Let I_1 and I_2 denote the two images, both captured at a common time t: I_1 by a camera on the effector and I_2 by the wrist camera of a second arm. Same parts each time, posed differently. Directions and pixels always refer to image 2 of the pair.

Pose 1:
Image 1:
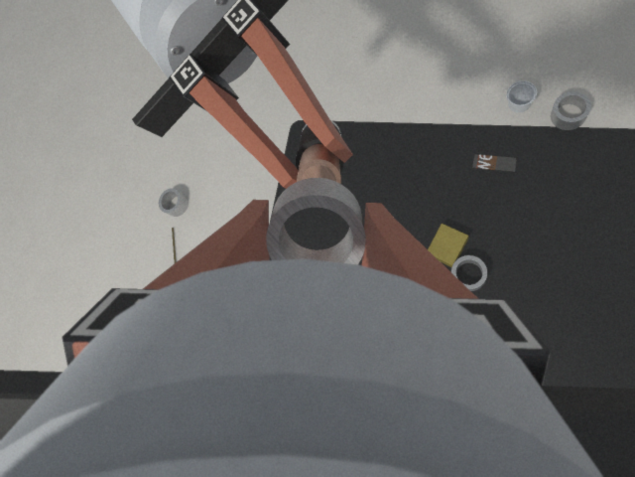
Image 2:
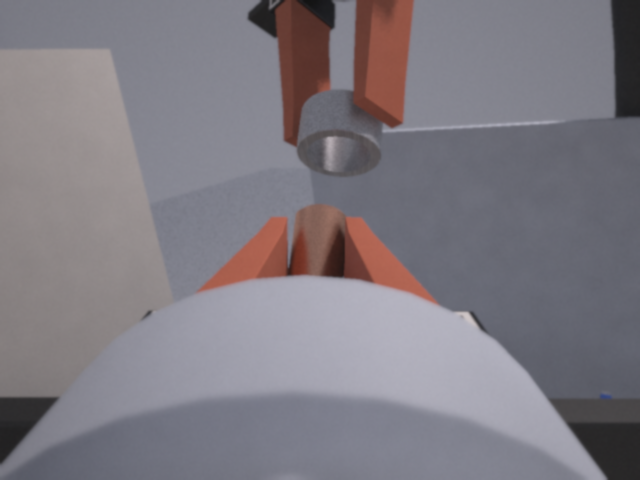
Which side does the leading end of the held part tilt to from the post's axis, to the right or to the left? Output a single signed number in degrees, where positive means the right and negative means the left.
0
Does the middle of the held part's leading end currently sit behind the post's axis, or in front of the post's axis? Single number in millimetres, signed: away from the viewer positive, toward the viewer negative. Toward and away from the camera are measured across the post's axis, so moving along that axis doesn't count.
4
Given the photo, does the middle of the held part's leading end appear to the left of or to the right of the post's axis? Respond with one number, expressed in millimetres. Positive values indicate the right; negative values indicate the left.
4
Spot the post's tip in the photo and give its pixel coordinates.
(322, 213)
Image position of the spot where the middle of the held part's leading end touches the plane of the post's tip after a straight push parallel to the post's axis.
(332, 219)
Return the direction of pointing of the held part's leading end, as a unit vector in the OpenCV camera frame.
[-0.09, 0.92, -0.38]

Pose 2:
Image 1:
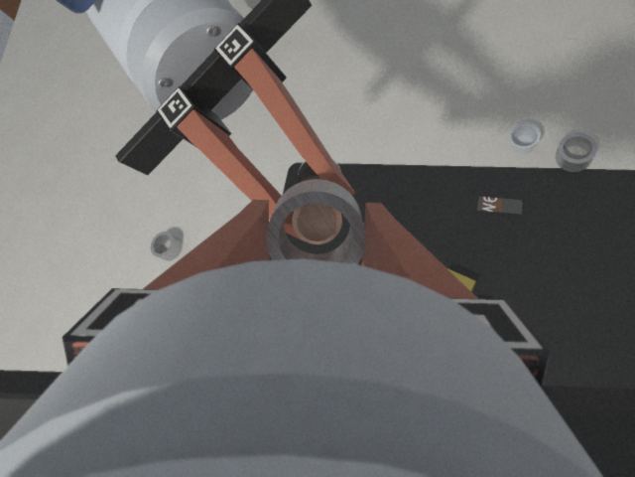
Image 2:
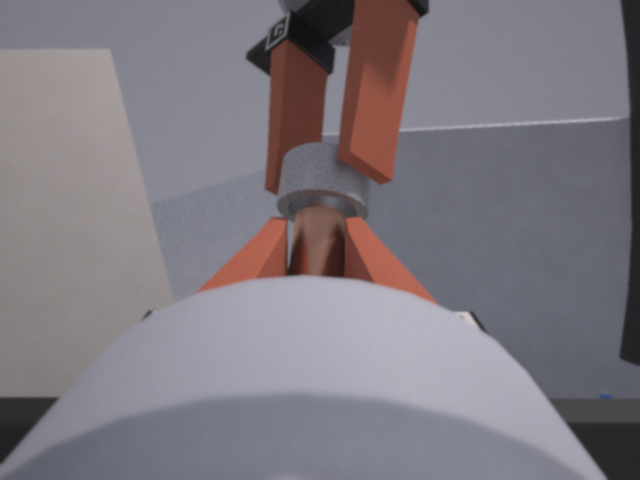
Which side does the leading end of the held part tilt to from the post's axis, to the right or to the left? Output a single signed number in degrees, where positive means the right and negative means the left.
0
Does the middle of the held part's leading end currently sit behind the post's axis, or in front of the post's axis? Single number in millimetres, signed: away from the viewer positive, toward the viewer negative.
0
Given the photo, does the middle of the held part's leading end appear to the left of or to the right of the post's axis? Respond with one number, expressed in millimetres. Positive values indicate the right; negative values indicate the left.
0
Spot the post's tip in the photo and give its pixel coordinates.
(322, 213)
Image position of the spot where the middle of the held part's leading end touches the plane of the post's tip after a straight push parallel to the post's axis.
(322, 213)
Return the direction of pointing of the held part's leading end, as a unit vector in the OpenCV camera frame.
[-0.09, 0.92, -0.38]

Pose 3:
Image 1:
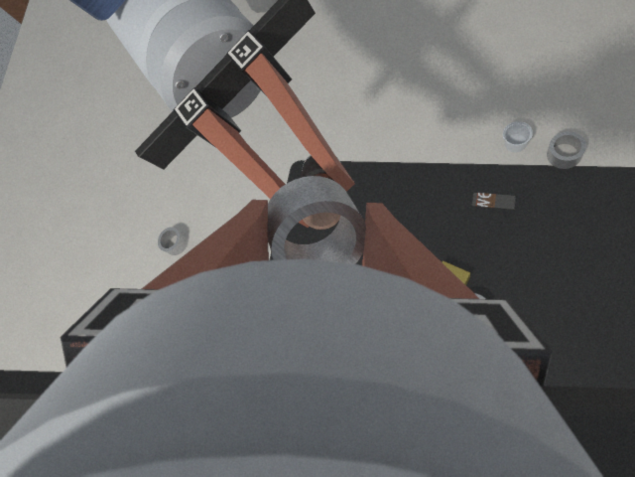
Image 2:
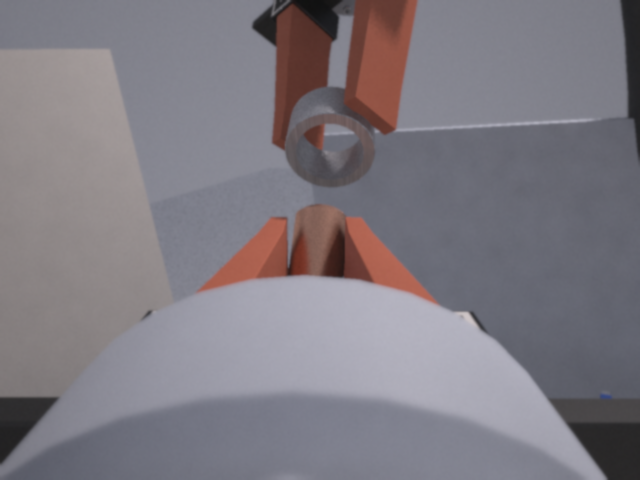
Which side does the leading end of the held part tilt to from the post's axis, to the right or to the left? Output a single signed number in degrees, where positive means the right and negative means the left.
0
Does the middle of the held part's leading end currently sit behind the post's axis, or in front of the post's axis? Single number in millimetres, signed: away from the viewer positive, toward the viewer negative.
-6
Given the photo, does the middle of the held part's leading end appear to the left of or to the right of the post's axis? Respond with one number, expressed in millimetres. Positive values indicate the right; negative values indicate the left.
1
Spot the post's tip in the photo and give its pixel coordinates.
(322, 213)
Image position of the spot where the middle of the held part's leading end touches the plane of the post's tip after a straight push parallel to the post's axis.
(324, 206)
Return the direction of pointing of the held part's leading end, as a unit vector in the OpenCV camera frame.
[-0.06, 0.72, -0.69]
